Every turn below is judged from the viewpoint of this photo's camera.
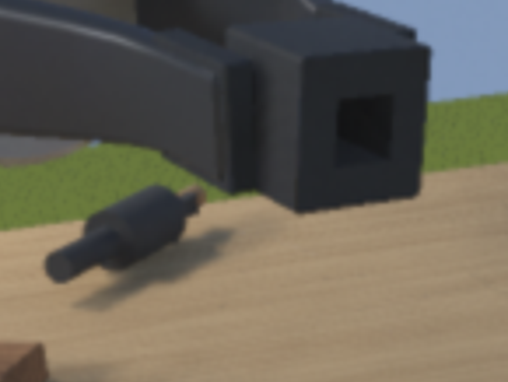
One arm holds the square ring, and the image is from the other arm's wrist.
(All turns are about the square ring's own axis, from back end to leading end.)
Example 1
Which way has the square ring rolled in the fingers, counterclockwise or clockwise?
clockwise
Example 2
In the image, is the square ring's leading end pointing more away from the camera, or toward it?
toward
